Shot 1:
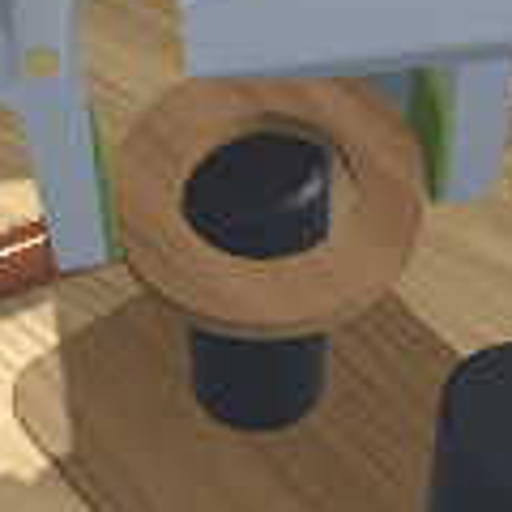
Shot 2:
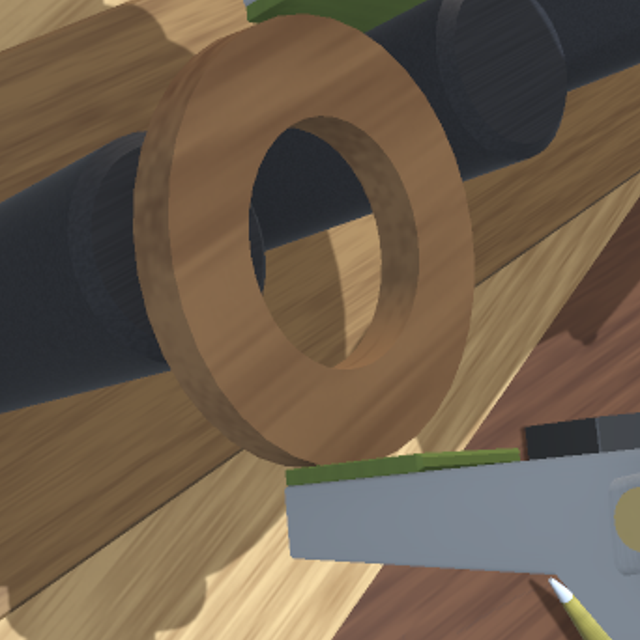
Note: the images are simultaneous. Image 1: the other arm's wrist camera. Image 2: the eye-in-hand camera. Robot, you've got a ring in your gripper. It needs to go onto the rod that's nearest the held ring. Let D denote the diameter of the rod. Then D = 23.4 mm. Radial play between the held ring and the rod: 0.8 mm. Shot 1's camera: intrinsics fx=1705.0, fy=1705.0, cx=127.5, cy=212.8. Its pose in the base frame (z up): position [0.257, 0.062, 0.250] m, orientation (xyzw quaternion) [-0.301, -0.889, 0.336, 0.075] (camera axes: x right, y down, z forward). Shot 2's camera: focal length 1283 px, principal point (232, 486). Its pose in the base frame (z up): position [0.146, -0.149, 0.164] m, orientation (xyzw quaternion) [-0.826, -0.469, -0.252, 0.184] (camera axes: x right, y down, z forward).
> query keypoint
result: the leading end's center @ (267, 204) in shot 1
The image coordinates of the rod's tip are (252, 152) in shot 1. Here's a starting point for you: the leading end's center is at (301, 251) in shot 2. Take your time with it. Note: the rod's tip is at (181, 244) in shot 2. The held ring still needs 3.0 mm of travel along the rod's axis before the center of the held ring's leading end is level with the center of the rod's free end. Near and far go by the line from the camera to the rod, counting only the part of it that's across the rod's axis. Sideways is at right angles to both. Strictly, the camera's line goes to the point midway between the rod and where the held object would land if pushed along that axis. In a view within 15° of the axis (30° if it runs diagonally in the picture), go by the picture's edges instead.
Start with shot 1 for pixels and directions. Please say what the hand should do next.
Swing the ring's tail end 2° right and 7° to the far side, pivoting on its leading end. Move the ring 2.0 mm left and 12.6 mm to the far side. Then slide it straight on.
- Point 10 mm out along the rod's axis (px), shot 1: (251, 106)
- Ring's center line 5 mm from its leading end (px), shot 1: (265, 184)
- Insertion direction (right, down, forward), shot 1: [0.07, 0.64, 0.76]
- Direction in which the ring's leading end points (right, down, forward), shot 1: [0.12, 0.54, 0.83]
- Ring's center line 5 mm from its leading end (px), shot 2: (338, 244)
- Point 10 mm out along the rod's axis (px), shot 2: (242, 220)
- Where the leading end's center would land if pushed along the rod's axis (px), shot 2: (283, 257)
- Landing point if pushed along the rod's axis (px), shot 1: (267, 217)
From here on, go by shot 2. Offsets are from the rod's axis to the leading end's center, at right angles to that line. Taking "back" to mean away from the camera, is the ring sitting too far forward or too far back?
too far back
